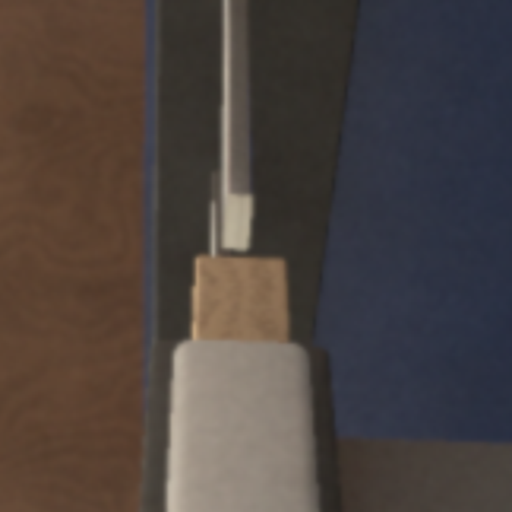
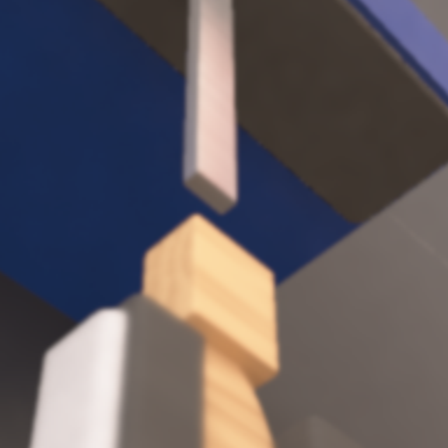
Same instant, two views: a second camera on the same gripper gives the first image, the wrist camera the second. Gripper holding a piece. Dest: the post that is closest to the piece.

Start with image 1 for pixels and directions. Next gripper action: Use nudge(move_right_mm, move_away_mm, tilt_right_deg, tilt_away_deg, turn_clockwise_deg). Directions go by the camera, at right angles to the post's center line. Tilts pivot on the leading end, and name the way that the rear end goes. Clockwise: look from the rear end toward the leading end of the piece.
nudge(0.0, 0.0, 0, 0, 0)

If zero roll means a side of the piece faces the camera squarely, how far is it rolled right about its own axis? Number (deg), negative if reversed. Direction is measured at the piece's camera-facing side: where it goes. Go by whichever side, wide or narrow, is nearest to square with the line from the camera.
4
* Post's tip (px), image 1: (237, 222)
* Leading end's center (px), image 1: (237, 307)
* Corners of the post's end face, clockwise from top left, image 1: (225, 194), (252, 195), (247, 249), (222, 248)
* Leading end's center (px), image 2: (209, 264)
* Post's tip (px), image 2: (210, 192)
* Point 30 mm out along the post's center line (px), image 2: (209, 415)
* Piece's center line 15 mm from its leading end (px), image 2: (209, 380)
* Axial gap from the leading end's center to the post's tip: 11.1 mm
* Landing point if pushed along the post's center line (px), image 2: (210, 192)
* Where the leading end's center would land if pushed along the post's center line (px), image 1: (237, 222)

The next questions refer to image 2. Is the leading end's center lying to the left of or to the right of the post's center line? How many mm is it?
0.0 mm

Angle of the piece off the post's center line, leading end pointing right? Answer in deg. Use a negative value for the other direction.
0
